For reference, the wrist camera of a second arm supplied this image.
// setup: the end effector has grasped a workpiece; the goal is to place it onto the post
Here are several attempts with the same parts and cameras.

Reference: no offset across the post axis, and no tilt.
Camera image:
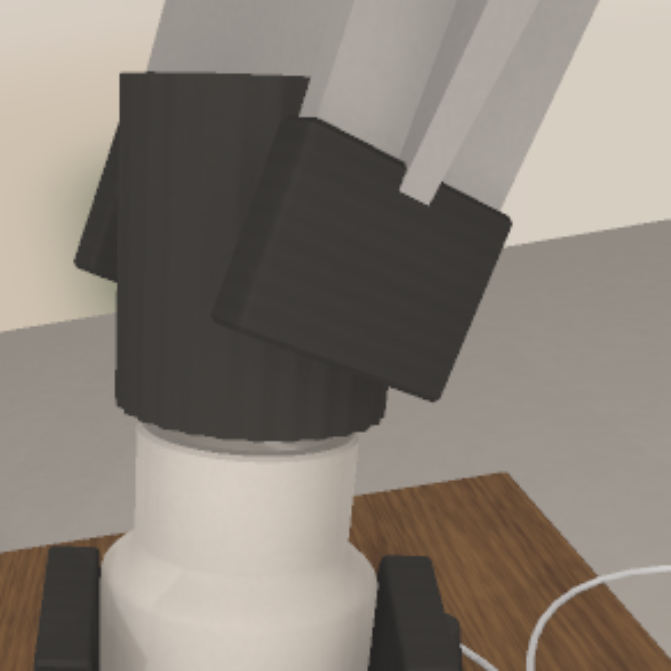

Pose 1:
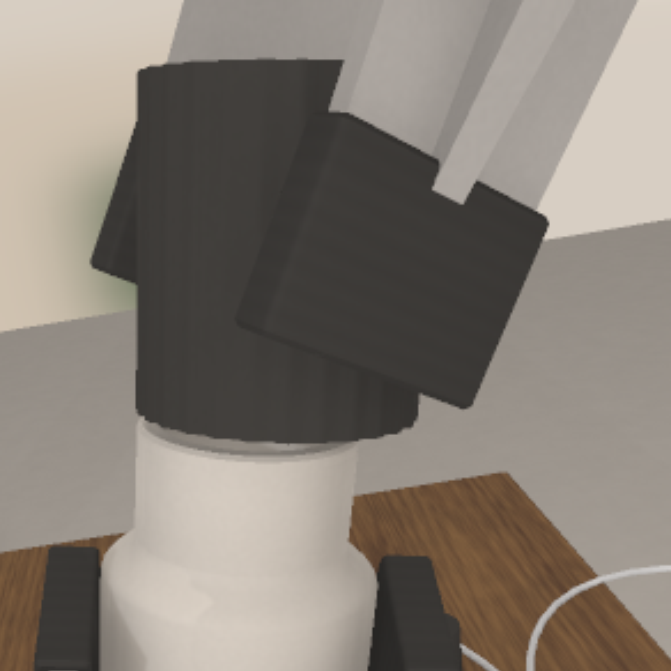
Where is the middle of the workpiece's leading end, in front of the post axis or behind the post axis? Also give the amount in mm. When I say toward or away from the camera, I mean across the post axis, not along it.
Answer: In front, 4 mm

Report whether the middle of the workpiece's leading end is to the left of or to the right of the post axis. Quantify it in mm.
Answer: Right, 3 mm

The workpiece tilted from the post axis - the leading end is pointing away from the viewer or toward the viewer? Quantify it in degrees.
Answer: Toward, 3°

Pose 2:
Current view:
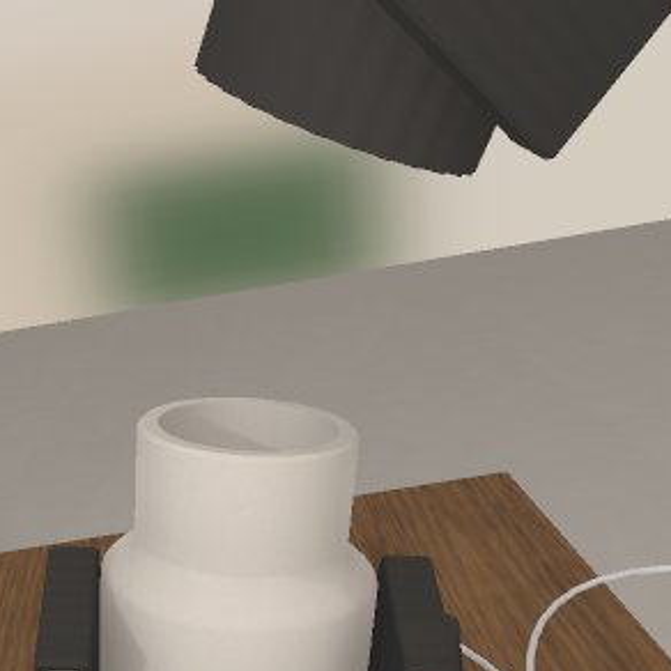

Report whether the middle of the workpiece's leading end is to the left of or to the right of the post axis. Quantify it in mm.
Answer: Right, 6 mm

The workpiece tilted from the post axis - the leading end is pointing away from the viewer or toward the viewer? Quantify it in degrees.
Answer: Away, 9°

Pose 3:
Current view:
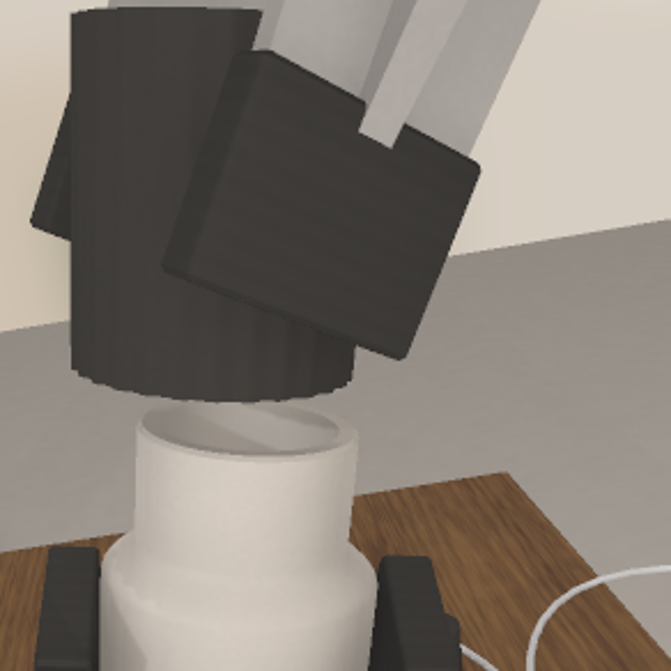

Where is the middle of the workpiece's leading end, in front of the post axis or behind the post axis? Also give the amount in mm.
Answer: In front, 4 mm

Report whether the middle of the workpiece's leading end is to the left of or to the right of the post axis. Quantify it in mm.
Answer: Left, 4 mm

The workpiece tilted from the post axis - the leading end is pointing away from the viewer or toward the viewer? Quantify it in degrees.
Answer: 0°

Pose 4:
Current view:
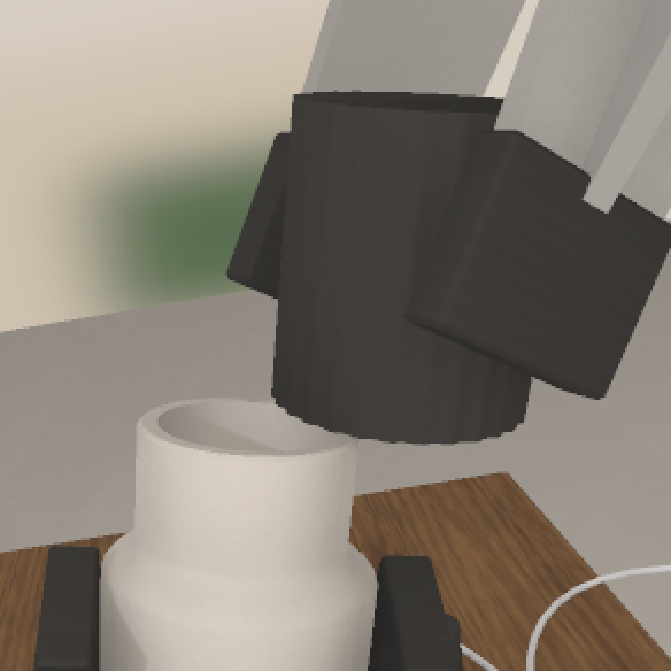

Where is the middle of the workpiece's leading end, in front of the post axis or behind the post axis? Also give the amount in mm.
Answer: Behind, 11 mm

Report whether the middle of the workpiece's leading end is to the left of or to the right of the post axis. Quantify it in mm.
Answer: Right, 16 mm

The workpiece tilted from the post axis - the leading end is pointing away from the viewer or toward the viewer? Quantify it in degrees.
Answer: Away, 4°

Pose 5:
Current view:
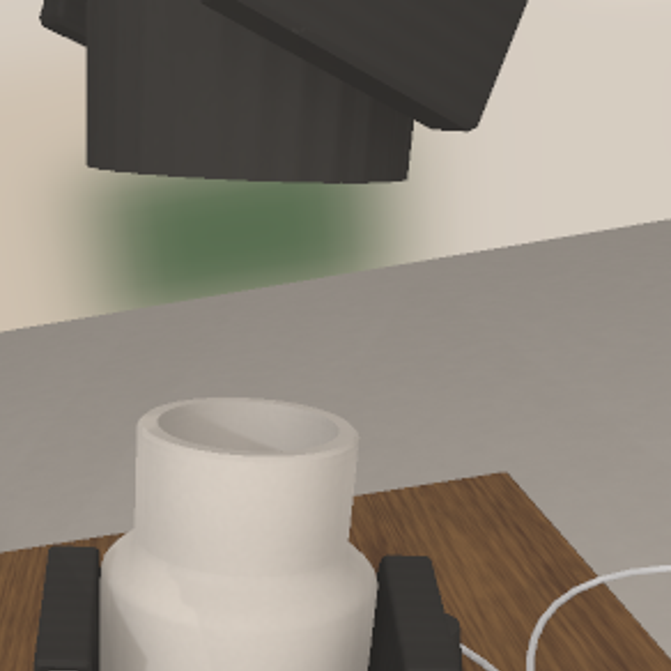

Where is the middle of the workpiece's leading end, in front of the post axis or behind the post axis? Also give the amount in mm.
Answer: In front, 10 mm

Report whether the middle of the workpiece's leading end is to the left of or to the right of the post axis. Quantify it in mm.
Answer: Left, 2 mm

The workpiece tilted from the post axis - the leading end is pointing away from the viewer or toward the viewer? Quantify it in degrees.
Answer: 0°

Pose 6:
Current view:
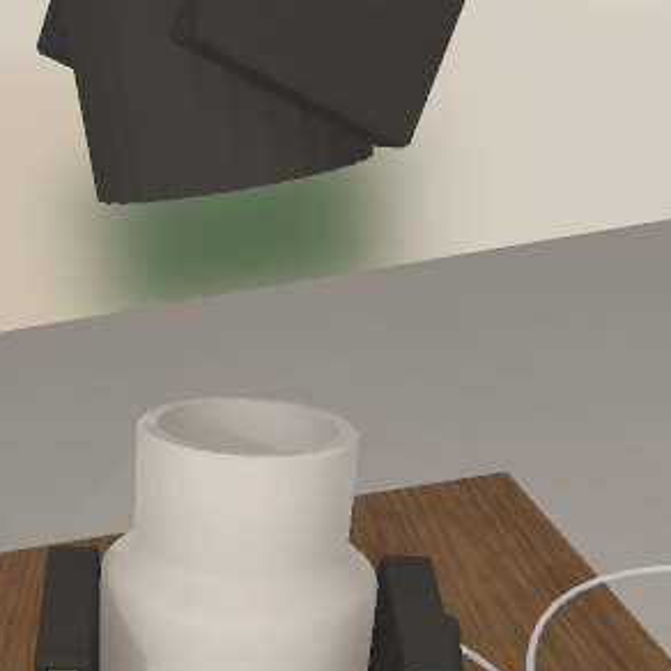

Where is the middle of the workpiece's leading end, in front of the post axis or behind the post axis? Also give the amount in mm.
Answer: Behind, 5 mm

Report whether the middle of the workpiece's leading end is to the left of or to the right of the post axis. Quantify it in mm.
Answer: Left, 3 mm

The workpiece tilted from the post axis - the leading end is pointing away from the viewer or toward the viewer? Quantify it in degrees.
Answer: Away, 3°

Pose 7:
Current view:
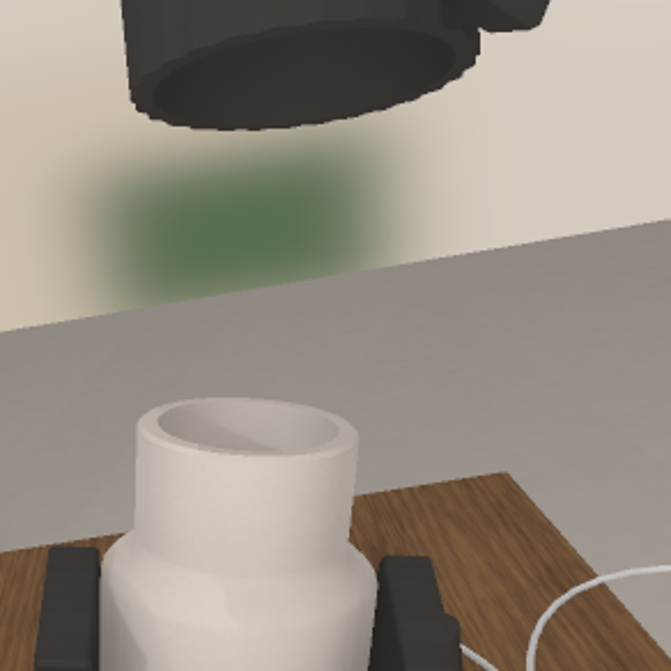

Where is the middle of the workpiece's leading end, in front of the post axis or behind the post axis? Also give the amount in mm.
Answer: In front, 14 mm

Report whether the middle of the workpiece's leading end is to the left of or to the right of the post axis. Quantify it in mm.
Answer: Right, 3 mm

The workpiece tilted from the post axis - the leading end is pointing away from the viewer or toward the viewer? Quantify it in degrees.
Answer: Toward, 14°
